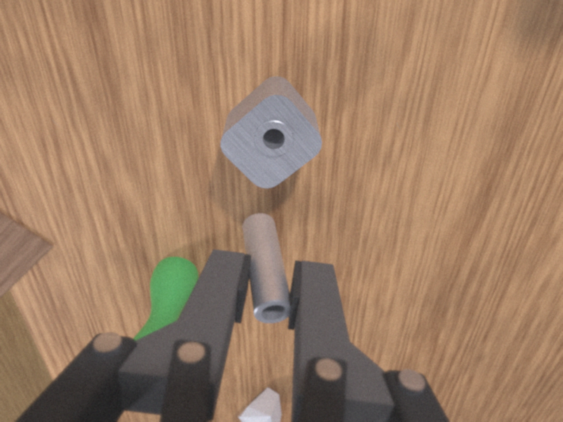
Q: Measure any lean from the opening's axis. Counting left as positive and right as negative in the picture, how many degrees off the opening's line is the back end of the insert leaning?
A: -9°
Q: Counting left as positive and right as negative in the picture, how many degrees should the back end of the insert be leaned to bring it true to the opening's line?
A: 9°
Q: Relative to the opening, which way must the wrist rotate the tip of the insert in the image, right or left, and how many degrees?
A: Right, 9 degrees
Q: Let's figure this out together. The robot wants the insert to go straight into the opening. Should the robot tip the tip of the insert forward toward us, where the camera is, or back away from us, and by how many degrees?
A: Back away from us, 9 degrees.
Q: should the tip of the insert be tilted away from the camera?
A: yes
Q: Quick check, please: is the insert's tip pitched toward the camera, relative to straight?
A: Yes
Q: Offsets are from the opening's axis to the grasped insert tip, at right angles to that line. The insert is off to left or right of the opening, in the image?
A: Left
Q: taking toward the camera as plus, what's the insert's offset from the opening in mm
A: +6.0 mm
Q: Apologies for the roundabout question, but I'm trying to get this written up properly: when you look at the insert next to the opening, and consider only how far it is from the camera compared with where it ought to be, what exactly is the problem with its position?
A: It's too close to the camera
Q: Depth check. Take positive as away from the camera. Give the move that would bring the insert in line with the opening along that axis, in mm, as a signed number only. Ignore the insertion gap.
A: +6.0
